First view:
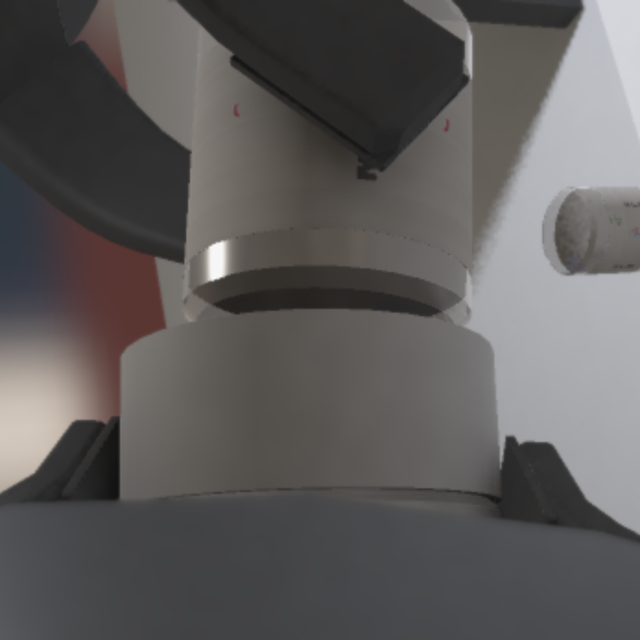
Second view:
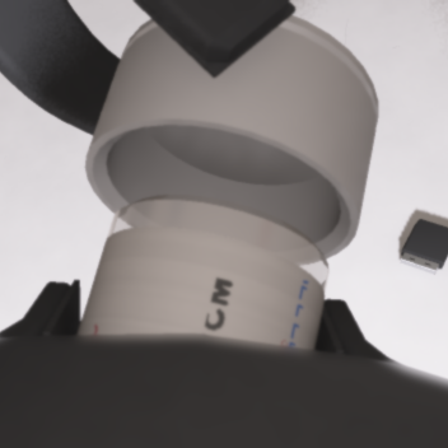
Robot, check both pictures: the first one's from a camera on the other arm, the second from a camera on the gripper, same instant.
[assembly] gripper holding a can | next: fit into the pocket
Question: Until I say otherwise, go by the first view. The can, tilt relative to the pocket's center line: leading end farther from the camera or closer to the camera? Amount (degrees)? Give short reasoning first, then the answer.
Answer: Leading end at [325, 331]
20 mm back along its center line: [329, 198]
If it were straight, that would be at [321, 197]
The difference has a component of 0.6 px farther from the camera
At about 2.99 px/mm, that's 0.6 / 2.99 = 0.2 mm
Its rear end leans asin(0.2 / 20) = 1° that way, so its leading end points closer to the camera
Answer: closer, 1 deg

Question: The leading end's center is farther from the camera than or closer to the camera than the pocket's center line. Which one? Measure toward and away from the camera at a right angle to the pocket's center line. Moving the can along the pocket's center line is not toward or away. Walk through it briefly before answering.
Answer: The first view: leading end at [325, 331], pocket at [306, 365]
The second view: leading end at [221, 242], pocket at [218, 207]
Let g be the gap along the axis, d the offset away from the first view's camera, and s the offset to the right in the first view
s ≈ 2.7 mm
In the first view it looks 4.7 mm out along the axis: 0.97 g - 0.25 d = 4.7
In the second view it looks 2.2 mm across the axis (right is positive): 1.0 d - 0.02 s = 2.2
Solving: g = 5.4 mm, d = 2.3 mm
Answer: farther

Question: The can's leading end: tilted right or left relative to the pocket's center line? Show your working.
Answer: Leading end at [325, 331]
20 mm back along its center line: [329, 198]
If it were straight, that would be at [321, 197]
The difference has a component of 8.2 px right
At about 6.9 px/mm, that's 8.2 / 6.9 = 1.2 mm
Its rear end leans asin(1.2 / 20) = 3° that way, so its leading end points left
Answer: left

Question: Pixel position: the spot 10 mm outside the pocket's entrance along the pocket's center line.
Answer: [305, 295]

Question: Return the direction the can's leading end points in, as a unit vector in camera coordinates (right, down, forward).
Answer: [-0.04, 0.99, -0.17]

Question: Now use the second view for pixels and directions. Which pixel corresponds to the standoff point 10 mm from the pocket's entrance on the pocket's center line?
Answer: [205, 255]

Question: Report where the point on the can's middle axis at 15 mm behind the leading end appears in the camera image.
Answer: [202, 319]

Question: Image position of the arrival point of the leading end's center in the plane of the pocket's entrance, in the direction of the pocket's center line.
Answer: [228, 216]

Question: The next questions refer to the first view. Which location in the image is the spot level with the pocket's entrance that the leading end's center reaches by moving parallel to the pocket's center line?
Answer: [326, 369]
